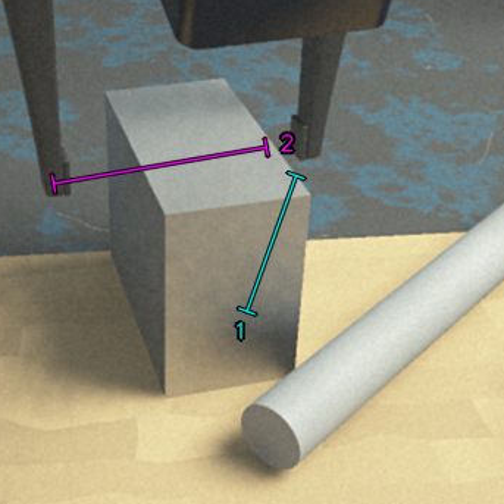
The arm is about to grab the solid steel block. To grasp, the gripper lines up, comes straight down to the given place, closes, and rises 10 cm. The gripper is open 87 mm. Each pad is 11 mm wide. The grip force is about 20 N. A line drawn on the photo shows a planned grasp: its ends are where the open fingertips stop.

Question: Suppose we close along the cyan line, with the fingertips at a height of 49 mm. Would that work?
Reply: No
